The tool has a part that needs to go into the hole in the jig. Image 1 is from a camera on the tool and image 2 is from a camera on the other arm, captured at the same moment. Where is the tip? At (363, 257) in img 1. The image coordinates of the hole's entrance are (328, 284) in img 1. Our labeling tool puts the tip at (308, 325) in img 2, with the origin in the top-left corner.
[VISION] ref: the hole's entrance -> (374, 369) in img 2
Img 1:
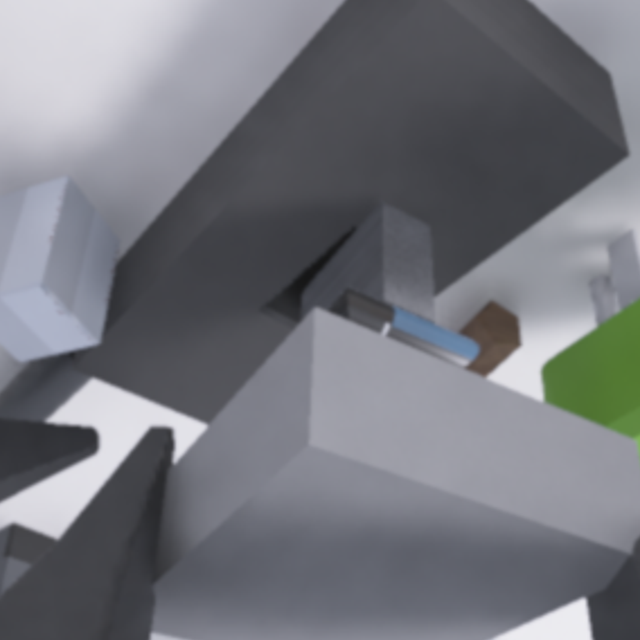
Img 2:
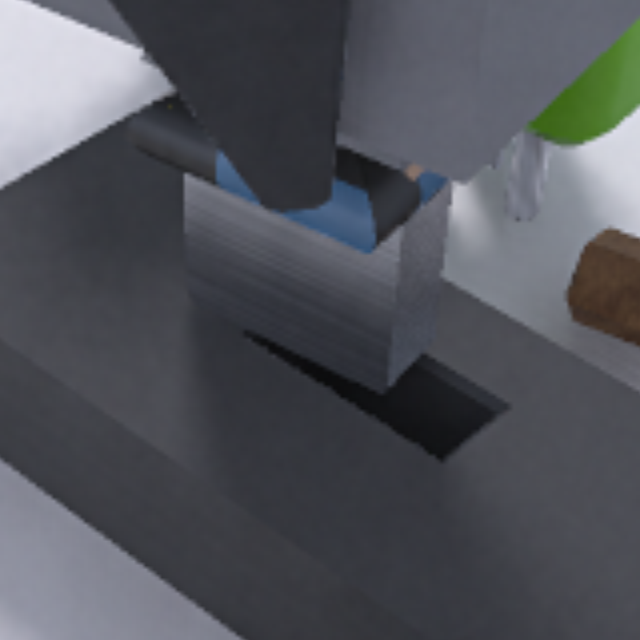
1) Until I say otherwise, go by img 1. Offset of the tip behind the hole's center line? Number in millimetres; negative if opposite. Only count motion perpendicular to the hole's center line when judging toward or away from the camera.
-7.3

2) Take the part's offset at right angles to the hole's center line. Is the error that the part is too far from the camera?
No

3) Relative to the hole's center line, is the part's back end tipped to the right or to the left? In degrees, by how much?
0°

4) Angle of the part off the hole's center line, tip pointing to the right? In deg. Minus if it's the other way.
0

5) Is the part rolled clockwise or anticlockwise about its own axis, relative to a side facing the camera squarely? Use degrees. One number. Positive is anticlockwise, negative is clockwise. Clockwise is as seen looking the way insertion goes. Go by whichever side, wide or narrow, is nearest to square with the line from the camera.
-33

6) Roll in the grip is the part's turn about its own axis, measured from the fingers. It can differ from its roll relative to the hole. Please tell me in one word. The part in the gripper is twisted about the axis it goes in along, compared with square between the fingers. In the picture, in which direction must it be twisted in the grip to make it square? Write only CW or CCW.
CCW

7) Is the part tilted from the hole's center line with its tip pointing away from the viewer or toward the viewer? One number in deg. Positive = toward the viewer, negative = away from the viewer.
-1

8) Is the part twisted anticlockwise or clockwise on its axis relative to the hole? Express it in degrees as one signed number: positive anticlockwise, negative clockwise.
+7

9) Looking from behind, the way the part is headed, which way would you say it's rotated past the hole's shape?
Counterclockwise.

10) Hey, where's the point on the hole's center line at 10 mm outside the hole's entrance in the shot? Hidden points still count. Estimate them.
(327, 328)

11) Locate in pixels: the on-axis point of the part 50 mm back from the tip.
(361, 514)

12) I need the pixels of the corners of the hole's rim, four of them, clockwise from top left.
(264, 310), (354, 231), (397, 257), (305, 331)

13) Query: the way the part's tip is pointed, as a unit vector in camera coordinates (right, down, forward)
[0.02, -0.84, 0.55]

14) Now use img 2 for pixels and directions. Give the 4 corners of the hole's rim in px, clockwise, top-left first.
(253, 333), (312, 292), (500, 406), (442, 453)

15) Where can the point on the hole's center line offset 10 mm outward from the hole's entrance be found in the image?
(382, 294)

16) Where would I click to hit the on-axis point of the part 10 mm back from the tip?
(312, 249)

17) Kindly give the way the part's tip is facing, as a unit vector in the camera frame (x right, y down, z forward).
[-0.01, 0.62, 0.78]

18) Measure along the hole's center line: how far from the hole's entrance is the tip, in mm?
0.3 mm

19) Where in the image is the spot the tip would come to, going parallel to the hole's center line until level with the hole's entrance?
(308, 327)

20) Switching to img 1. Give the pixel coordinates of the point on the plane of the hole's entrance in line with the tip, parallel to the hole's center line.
(363, 256)
